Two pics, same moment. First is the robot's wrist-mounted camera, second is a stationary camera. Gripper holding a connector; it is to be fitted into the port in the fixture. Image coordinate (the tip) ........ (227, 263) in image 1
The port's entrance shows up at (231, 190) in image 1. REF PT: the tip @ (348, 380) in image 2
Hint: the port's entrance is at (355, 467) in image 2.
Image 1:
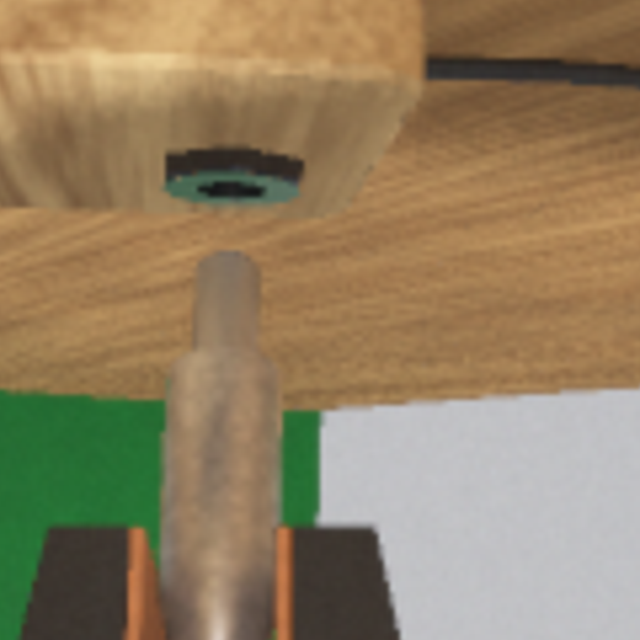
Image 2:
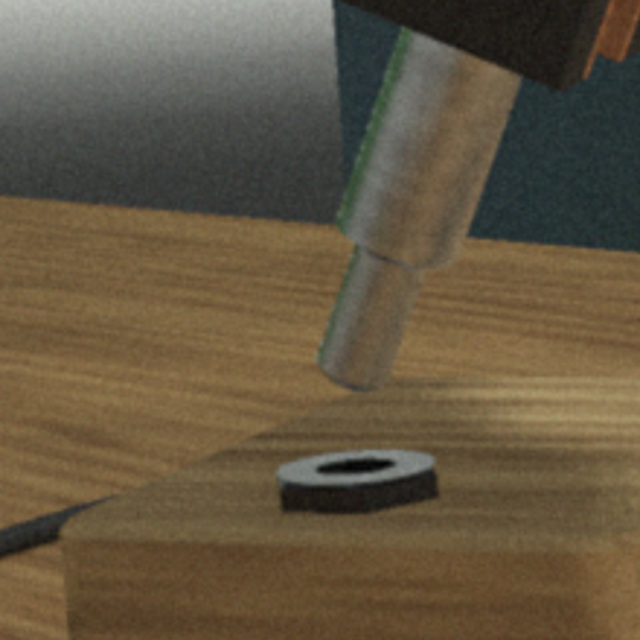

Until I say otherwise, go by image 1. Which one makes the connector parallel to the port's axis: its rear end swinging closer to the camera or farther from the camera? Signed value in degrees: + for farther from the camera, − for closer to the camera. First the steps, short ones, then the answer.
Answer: If it were straight, the connector would be seen about 79° from end-on
It's seen about 55° from end-on
Its rear end leans 79 - 55 = 24° closer to the camera, so its tip points farther from the camera
So: +24

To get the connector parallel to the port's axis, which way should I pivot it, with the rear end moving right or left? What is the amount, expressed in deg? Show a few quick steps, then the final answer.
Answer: Tip at (227, 263)
30 mm back along its center line: (218, 602)
If it were straight, that would be at (216, 623)
The difference has a component of 1.6 px right
At about 12.82 px/mm, that's 1.6 / 12.82 = 0.1 mm
Its rear end leans asin(0.1 / 30) = 0° that way
So: 0°
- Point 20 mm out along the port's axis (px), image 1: (222, 426)
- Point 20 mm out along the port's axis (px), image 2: (334, 191)
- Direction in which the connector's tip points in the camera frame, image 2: [-0.32, 0.92, 0.23]
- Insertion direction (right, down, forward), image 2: [0.07, 0.99, 0.08]
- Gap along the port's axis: 6.3 mm
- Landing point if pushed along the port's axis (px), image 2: (354, 467)
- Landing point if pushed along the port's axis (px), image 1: (230, 190)
